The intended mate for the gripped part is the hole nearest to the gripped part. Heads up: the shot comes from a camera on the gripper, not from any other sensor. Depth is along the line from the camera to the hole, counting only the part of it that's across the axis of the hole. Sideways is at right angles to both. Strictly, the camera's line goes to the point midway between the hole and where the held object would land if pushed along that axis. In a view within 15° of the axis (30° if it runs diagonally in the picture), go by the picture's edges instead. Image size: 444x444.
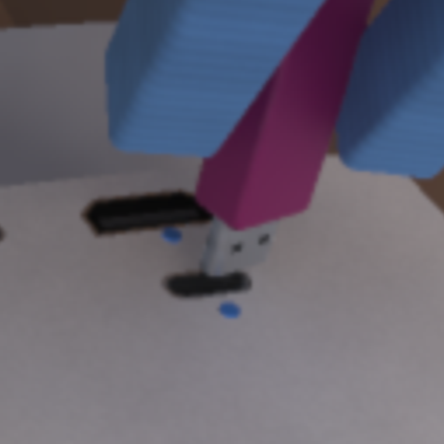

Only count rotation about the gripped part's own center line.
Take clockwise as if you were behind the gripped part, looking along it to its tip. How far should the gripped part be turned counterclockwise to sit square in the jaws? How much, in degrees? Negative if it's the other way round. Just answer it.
-31

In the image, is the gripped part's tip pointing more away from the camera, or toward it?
Away
